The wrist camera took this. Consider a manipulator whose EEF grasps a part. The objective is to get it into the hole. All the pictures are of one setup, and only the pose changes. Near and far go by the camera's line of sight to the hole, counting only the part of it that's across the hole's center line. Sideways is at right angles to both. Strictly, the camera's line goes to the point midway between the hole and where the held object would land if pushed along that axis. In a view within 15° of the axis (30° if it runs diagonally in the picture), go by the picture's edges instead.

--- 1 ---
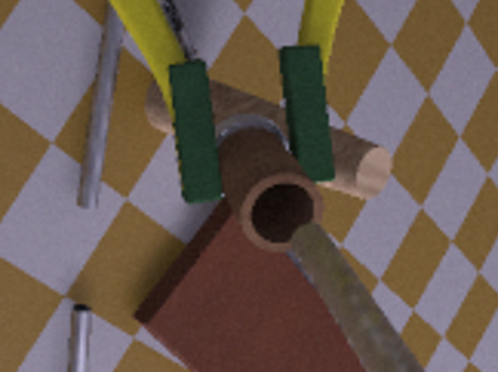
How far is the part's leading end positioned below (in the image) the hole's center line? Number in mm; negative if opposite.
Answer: -1.5

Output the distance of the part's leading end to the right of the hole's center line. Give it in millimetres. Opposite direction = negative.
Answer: 0.7
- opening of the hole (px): x=282, y=213
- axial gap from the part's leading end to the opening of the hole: 17.5 mm

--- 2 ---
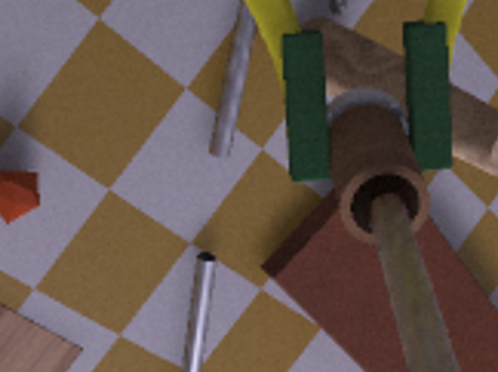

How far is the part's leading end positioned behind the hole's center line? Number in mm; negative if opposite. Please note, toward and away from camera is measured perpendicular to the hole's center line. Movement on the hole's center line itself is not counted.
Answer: 0.0

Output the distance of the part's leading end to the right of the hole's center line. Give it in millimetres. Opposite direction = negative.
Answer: 0.0
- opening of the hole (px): x=385, y=205
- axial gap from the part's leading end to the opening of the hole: 2.3 mm

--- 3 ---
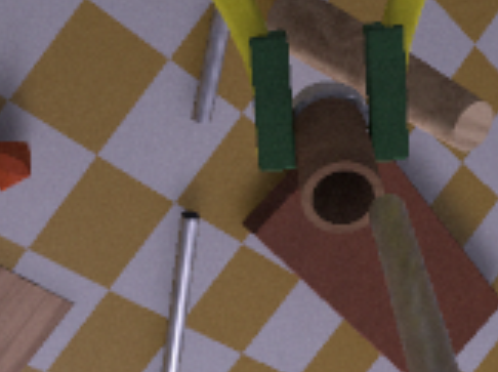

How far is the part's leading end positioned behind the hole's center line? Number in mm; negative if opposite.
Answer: -7.7

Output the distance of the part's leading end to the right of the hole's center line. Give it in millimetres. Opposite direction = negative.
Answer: 8.1
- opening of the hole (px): x=343, y=198
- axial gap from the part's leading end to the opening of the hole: 20.5 mm

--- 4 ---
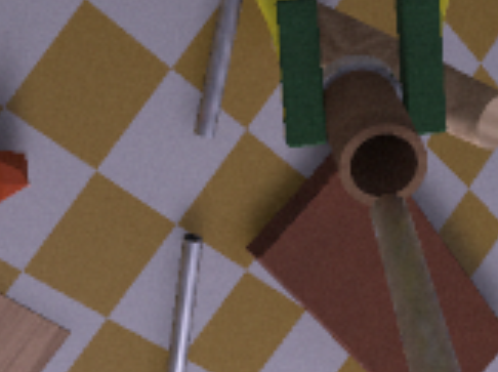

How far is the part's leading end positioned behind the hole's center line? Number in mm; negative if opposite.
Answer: 5.5

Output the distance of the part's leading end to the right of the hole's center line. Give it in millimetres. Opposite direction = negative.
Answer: -2.3
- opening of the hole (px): x=383, y=165
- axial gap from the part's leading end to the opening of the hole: 7.7 mm

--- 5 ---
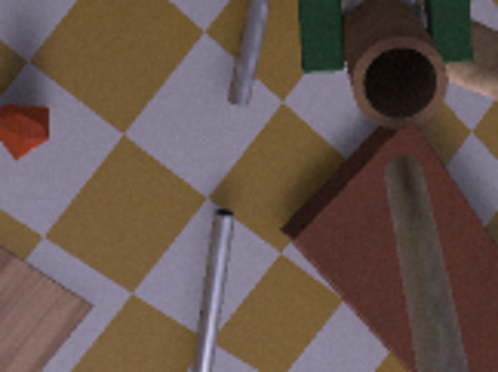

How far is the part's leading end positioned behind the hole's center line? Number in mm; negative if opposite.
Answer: 16.6
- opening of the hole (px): x=400, y=83
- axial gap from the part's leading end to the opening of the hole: 0.8 mm

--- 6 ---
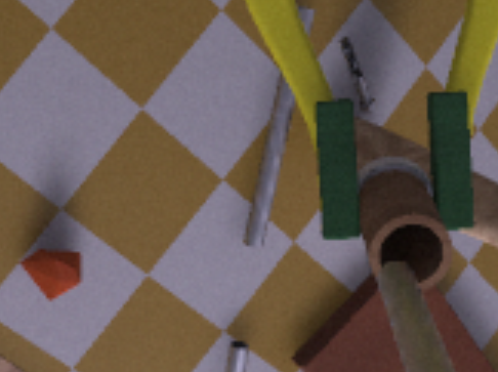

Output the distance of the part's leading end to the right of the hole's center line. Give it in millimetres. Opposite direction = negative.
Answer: -4.6
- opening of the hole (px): x=411, y=254
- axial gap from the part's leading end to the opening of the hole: 12.2 mm
